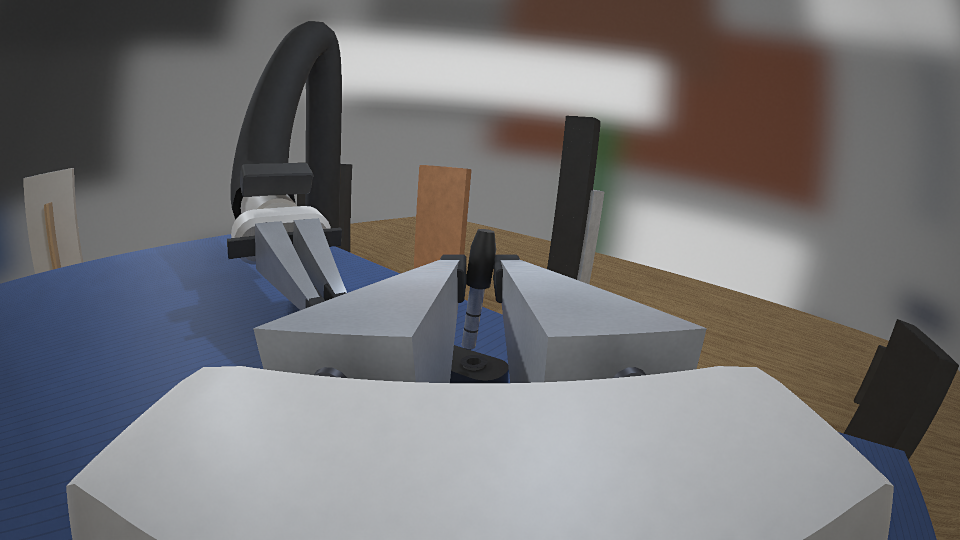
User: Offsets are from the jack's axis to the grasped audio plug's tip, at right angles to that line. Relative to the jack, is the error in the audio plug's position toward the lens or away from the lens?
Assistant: Toward the lens

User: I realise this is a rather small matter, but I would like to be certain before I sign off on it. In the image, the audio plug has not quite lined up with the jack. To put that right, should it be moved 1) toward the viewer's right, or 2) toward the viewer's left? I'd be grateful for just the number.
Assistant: 1

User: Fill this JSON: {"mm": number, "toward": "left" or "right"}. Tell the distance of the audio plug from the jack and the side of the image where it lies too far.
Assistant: {"mm": 2.5, "toward": "left"}

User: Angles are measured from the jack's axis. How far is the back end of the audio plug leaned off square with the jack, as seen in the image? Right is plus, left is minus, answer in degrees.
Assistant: 8°

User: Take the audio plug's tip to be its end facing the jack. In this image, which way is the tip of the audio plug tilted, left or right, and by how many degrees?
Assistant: Left, 8 degrees

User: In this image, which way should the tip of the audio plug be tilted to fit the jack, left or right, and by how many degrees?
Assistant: Right, 8 degrees

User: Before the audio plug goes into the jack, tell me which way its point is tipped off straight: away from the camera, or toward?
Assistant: Away
